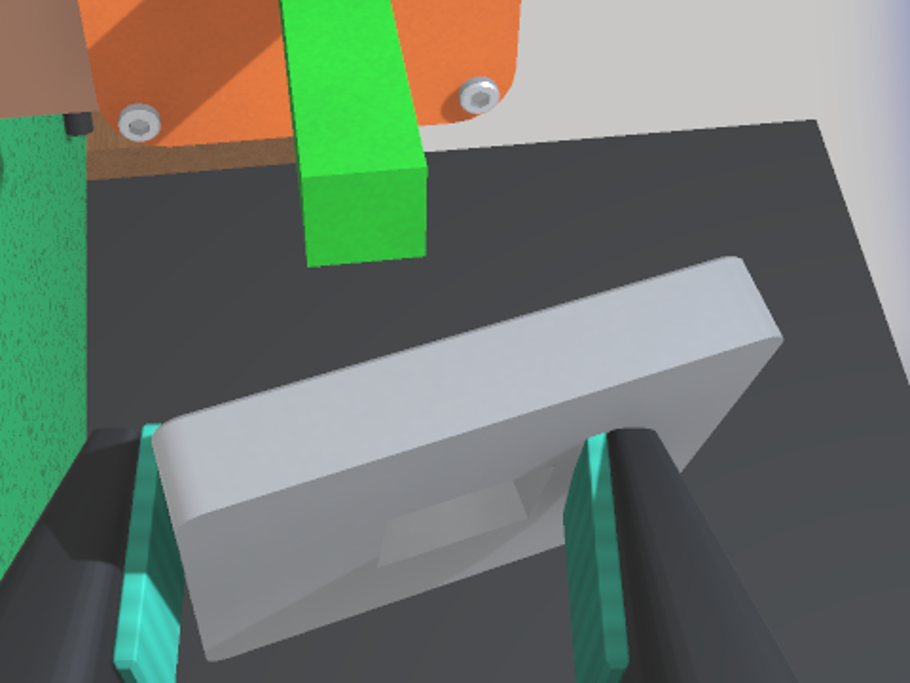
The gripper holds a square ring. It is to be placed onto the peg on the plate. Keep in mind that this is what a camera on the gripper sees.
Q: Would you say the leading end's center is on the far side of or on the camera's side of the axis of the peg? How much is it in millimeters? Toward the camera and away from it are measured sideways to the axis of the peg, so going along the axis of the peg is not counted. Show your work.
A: Leading end at (433, 441), peg at (365, 218)
Gap along the axis ≈ 33.5 mm
Pushed straight on, it lands at (381, 159)
Its miss has a component of 55.6 px towards the camera
Scale that way ≈ 7.6 px/mm
Offset = 55.6 / 7.6 = 7.3 mm
So: 7.3 mm to the camera's side
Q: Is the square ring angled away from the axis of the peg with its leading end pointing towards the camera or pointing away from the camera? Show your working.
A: If it were straight, the square ring would be seen about 53° from end-on
It's seen about 73° from end-on
Its rear end leans 73 - 53 = 20° away from the camera, so its leading end points towards the camera
So: towards
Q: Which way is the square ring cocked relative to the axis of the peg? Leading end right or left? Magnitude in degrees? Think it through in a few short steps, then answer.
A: Leading end at (433, 441)
10 mm back along its center line: (480, 566)
If it were straight, that would be at (454, 554)
The difference has a component of 23.9 px right
At about 13.86 px/mm, that's 23.9 / 13.86 = 1.7 mm
Its rear end leans asin(1.7 / 10) = 10° that way, so its leading end points left
So: 10° left
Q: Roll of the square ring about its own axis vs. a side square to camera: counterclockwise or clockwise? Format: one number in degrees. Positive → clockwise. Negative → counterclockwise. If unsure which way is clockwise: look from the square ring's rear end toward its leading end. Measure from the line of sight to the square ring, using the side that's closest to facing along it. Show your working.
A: Across its leading end, its midline runs from (171, 522) to (672, 366)
Square to the camera, that would run from (181, 537) to (681, 346)
So it's rolled about 12° clockwise
So: 12
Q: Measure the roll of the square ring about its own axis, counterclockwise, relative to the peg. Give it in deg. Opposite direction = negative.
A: 0
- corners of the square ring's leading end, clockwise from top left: (147, 423), (748, 247), (618, 452), (188, 591)
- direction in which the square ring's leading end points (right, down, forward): [-0.33, -0.82, 0.47]
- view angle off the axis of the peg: 43°
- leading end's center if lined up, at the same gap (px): (411, 501)
